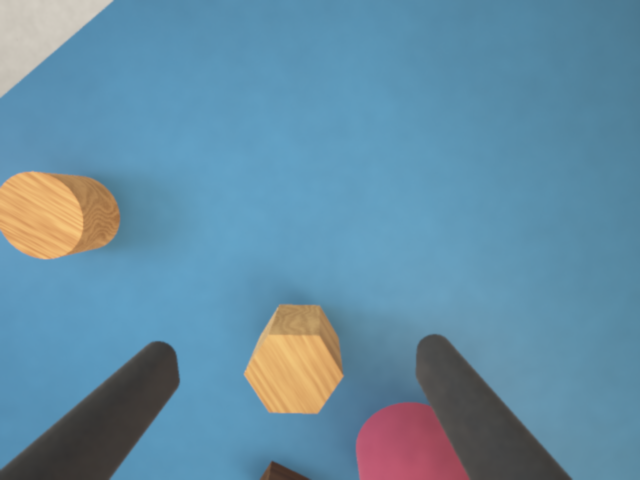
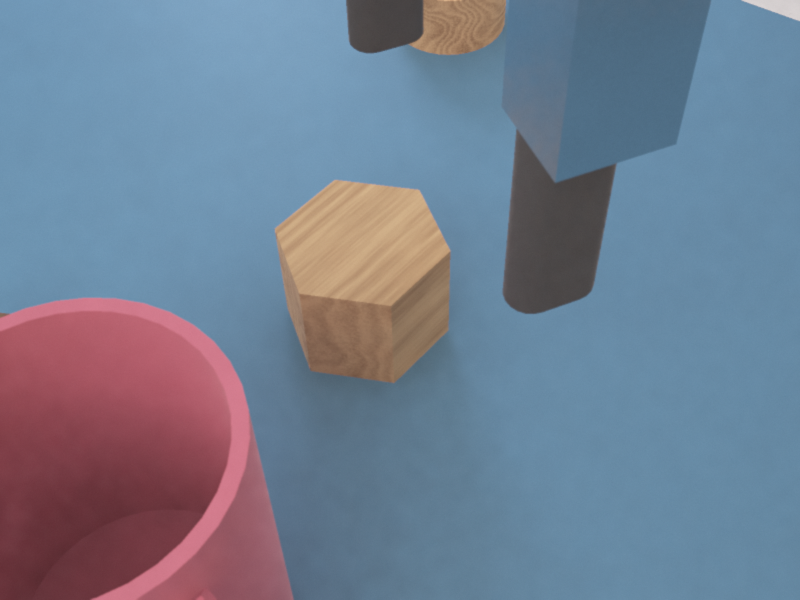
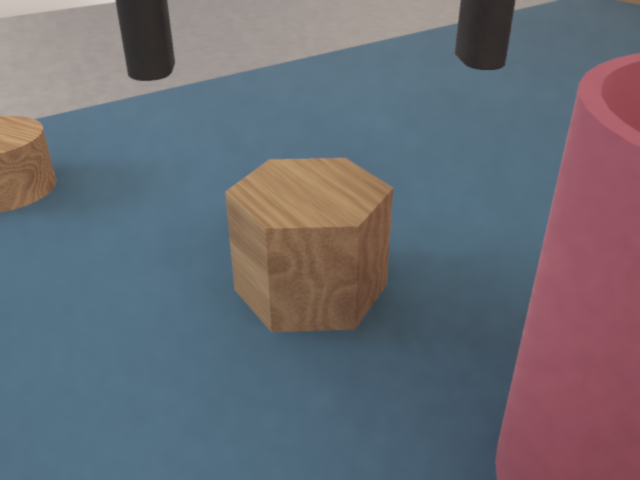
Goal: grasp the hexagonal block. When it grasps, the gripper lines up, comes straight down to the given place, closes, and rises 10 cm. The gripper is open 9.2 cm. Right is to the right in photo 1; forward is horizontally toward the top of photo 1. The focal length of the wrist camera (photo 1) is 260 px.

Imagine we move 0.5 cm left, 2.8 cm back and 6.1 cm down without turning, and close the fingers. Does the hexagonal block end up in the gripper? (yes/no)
yes

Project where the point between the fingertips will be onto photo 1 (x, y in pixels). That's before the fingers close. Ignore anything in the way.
(298, 342)

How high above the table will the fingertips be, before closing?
0.7 cm

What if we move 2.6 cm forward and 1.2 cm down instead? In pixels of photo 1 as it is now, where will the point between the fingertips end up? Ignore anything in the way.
(297, 290)

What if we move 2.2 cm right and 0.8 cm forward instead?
(354, 344)
